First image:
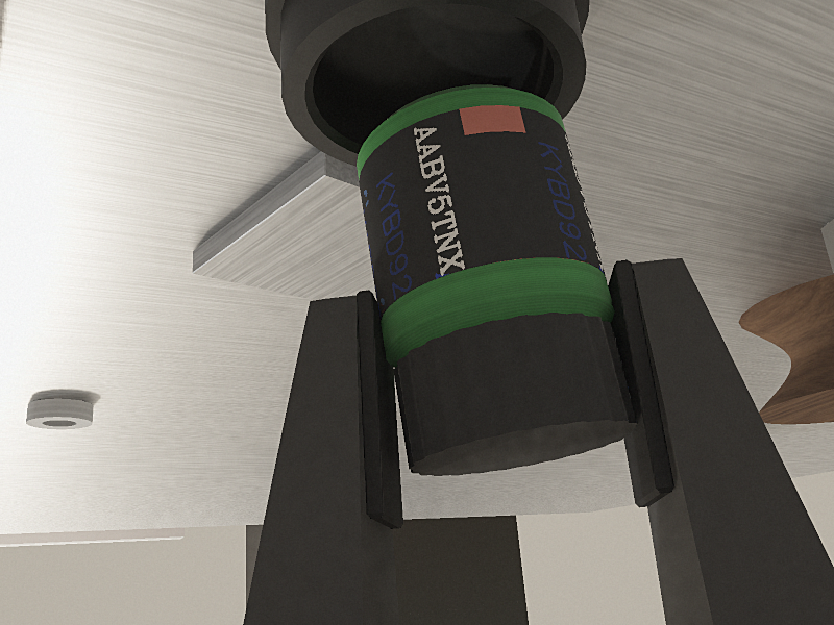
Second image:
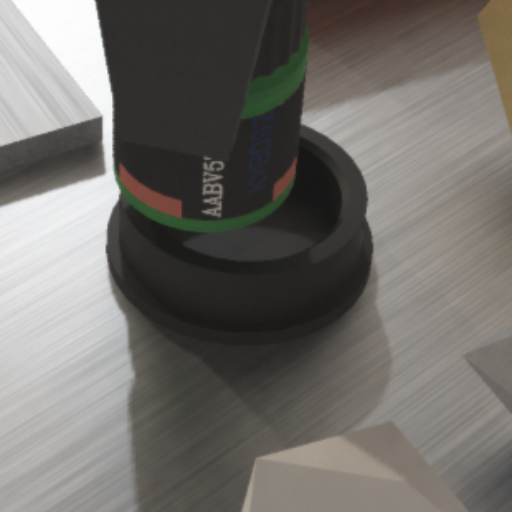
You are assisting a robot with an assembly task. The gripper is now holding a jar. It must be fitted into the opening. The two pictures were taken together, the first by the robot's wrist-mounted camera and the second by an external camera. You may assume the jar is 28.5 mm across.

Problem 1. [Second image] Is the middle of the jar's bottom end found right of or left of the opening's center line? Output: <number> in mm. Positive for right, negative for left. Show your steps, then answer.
Leading end at (204, 174), opening at (243, 188)
Gap along the axis ≈ 3.5 mm
Pushed straight in, it lands at (203, 191)
Its miss has a component of 40.5 px left
Scale that way ≈ 6.31 px/mm
Offset = 40.5 / 6.31 = 6.4 mm
Answer: -6.4

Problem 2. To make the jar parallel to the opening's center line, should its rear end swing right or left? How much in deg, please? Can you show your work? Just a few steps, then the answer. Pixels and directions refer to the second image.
Leading end at (204, 174)
10 mm back along its center line: (206, 128)
If it were straight, that would be at (207, 124)
The difference has a component of 0.5 px left
At about 6.54 px/mm, that's 0.5 / 6.54 = 0.1 mm
Its rear end leans asin(0.1 / 10) = 1° that way, so its leading end points right
Answer: right, 1°

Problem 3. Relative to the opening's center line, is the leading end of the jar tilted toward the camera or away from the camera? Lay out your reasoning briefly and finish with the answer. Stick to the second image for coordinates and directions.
Leading end at (204, 174)
10 mm back along its center line: (206, 128)
If it were straight, that would be at (207, 124)
The difference has a component of 3.5 px toward the camera
At about 4.07 px/mm, that's 3.5 / 4.07 = 0.9 mm
Its rear end leans asin(0.9 / 10) = 5° that way, so its leading end points away from the camera
Answer: away

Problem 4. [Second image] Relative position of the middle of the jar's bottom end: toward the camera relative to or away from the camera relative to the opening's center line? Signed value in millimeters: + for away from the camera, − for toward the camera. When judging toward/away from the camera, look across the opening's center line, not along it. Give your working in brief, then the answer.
The second image: leading end at (204, 174), opening at (243, 188)
The first image: leading end at (457, 142), opening at (434, 96)
Let g be the gap along the axis, d the offset away from the second image's camera, and s the offset to the right in the second image
s ≈ -6.4 mm
In the second image it looks 1.7 mm out along the axis: 0.76 g + 0.65 d + 0.01 s = 1.7
In the first image it looks 2.6 mm across the axis (right is positive): -0.98 d - 0.21 s = 2.6
Solving: g = 3.4 mm, d = -1.3 mm
Answer: -1.3
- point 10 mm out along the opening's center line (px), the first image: (440, 163)
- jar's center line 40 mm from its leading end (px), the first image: (517, 427)
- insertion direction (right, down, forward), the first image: [-0.07, -0.94, 0.34]
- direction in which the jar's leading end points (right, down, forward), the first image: [-0.16, -0.92, 0.35]
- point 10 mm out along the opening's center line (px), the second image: (247, 139)
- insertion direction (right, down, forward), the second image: [-0.05, 0.78, 0.62]
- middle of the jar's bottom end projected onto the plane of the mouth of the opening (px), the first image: (455, 120)
